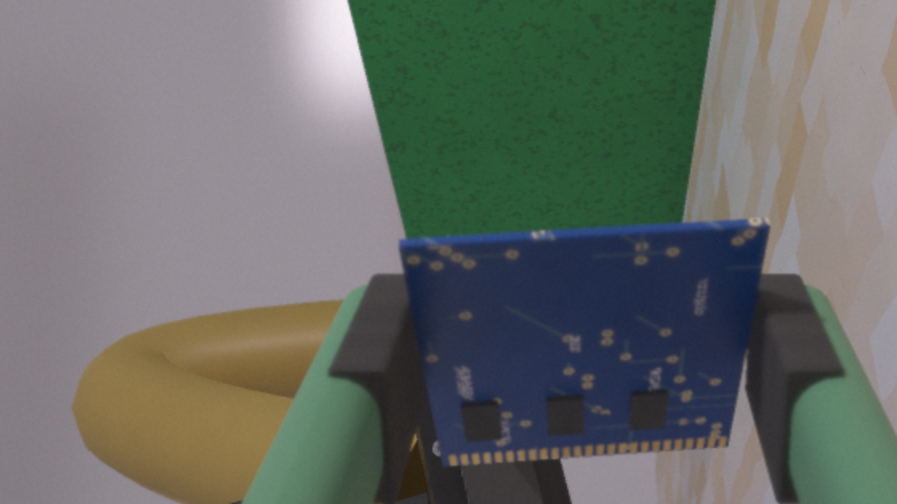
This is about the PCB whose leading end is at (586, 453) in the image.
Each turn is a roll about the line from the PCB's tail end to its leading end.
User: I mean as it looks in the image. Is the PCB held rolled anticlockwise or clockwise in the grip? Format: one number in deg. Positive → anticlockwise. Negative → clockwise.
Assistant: 4
